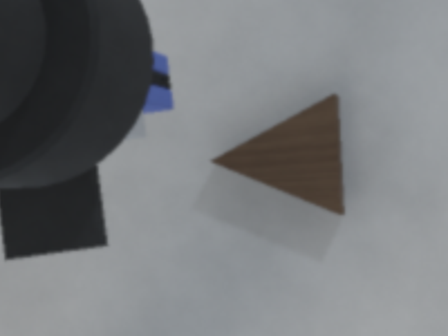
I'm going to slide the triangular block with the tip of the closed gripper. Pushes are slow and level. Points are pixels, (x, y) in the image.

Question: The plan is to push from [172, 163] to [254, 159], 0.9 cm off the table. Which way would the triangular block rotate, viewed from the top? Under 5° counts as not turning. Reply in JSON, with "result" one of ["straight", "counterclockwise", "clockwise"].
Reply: {"result": "straight"}
